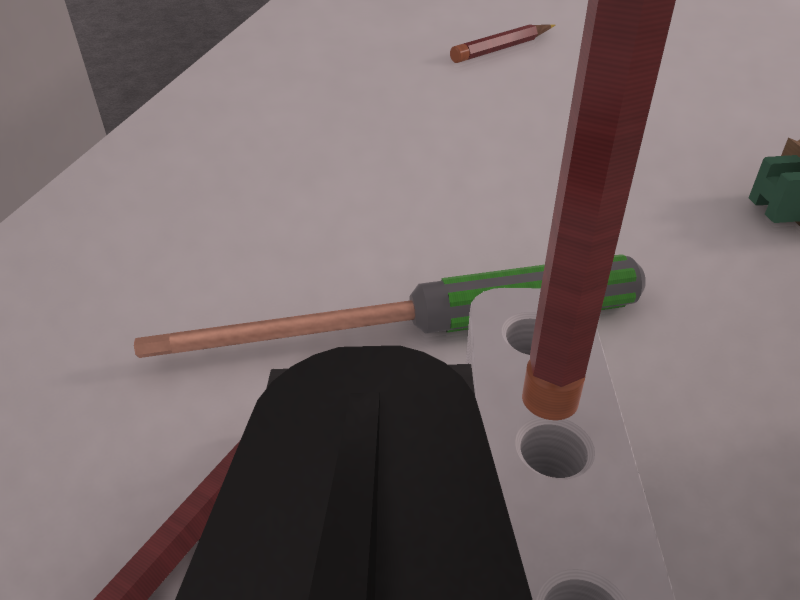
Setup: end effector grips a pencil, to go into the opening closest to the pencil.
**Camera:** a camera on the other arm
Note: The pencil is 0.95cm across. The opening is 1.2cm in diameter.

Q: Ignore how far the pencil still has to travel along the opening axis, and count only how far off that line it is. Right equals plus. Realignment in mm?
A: 2 mm

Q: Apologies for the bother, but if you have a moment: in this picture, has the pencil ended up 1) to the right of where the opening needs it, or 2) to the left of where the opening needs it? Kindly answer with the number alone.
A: 2

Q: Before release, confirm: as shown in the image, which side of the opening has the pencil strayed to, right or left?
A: Left

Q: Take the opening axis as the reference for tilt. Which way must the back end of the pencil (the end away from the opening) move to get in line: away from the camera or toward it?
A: Toward it

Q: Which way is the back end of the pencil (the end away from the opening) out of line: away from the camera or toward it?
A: Away from the camera
